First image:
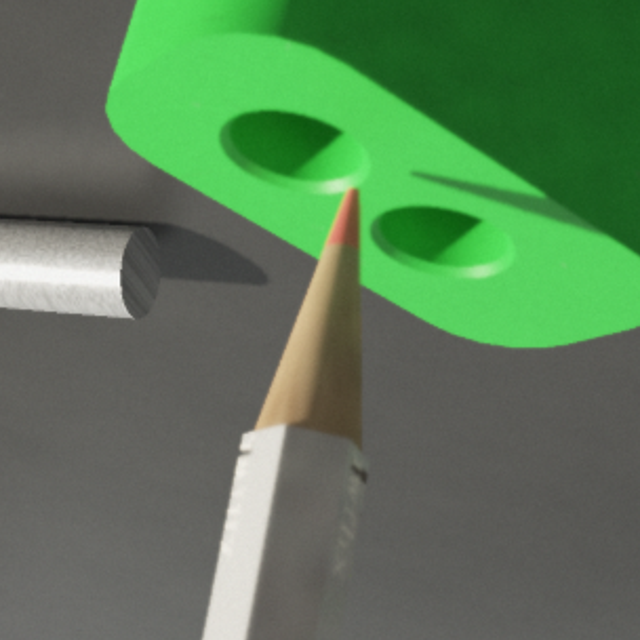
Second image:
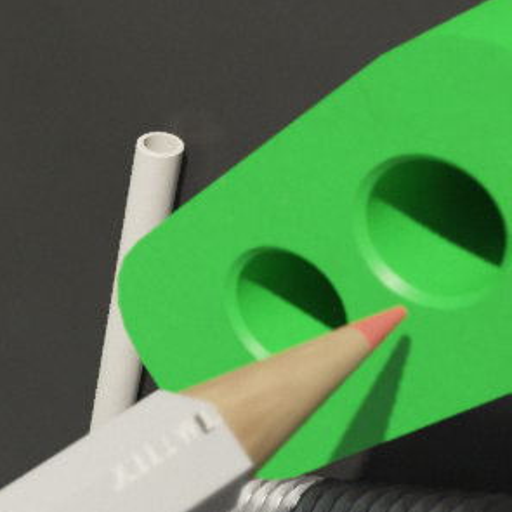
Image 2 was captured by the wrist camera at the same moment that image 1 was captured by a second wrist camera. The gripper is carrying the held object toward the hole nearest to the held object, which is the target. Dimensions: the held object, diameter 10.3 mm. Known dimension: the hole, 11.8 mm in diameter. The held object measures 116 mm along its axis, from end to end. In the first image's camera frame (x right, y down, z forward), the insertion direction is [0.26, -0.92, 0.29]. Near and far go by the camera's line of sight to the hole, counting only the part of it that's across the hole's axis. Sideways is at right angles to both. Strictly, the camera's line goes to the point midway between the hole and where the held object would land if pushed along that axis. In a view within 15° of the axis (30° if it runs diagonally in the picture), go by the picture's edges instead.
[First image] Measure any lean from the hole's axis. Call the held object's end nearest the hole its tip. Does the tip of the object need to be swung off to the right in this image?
Yes.
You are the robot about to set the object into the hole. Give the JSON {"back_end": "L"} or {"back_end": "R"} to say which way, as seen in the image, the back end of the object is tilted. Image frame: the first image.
{"back_end": "R"}
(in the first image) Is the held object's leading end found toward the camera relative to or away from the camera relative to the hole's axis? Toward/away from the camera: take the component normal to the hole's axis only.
Toward
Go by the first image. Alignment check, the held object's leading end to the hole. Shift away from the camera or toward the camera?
Away
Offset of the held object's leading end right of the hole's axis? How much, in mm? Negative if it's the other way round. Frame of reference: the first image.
6
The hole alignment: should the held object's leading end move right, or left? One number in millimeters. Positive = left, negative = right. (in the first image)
6
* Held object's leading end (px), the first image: [354, 189]
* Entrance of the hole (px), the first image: [293, 153]
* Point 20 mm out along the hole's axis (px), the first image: [236, 364]
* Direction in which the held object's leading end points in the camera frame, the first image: [0.20, -0.94, 0.28]
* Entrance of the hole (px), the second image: [427, 232]
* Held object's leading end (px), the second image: [401, 312]
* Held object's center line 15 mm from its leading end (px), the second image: [272, 397]
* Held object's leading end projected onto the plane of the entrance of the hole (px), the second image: [423, 298]
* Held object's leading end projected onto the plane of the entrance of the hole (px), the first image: [361, 160]
